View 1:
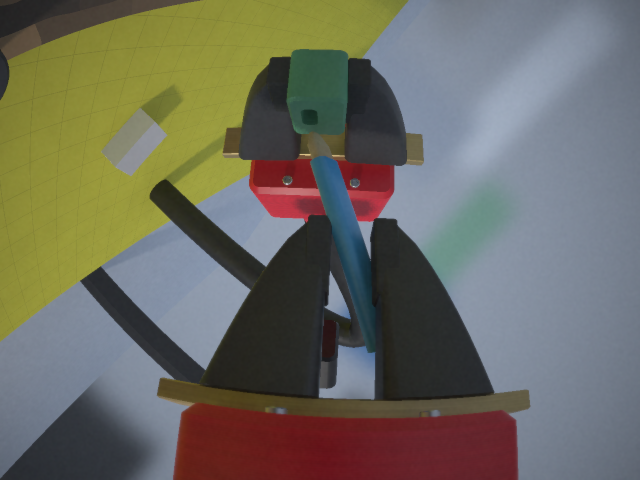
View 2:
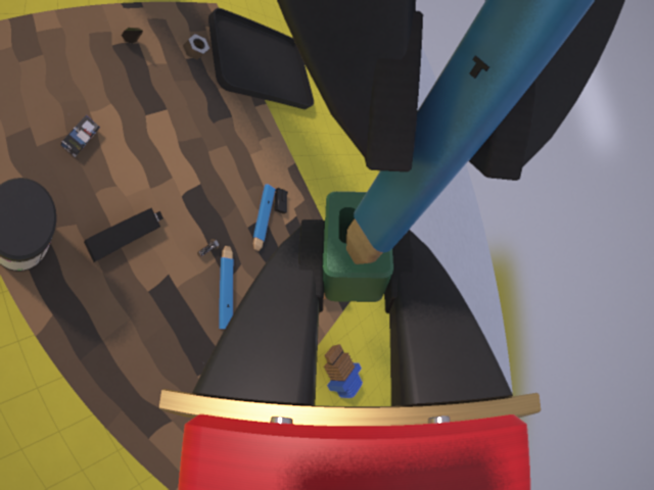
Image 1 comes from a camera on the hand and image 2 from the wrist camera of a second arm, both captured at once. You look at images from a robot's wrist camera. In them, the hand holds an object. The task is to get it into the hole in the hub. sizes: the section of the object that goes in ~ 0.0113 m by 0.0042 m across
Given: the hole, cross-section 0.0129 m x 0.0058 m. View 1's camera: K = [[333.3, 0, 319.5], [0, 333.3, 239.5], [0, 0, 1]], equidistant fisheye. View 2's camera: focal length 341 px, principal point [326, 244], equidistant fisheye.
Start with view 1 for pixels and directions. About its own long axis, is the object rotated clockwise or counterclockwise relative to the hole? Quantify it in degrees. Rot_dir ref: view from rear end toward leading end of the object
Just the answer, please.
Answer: 30 deg counterclockwise
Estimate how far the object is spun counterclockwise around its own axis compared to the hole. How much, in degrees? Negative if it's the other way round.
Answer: 30
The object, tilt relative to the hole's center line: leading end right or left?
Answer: left
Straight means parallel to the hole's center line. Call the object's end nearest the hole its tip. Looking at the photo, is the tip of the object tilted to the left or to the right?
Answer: To the left.
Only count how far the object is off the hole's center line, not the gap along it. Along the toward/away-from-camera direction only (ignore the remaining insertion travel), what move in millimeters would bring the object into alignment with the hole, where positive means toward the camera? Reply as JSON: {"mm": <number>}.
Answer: {"mm": 11}
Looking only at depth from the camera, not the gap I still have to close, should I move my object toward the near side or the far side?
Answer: Toward the near side.
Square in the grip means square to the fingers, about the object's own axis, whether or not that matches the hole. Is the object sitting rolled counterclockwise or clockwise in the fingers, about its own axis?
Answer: counterclockwise
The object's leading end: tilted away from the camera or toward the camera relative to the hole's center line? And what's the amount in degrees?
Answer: 8 deg away
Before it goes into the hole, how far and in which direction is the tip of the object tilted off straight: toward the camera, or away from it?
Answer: 8° away from the camera
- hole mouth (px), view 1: [309, 117]
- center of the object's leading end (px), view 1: [314, 134]
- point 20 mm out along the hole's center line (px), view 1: [306, 171]
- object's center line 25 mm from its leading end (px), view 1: [334, 193]
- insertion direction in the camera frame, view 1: [0.05, -1.00, 0.08]
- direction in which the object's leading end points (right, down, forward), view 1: [-0.29, -0.94, 0.18]
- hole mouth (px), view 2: [348, 224]
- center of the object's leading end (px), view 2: [353, 255]
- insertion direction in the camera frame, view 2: [0.01, 0.50, 0.87]
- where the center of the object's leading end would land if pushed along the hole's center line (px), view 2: [353, 258]
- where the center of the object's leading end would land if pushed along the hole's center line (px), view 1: [314, 130]
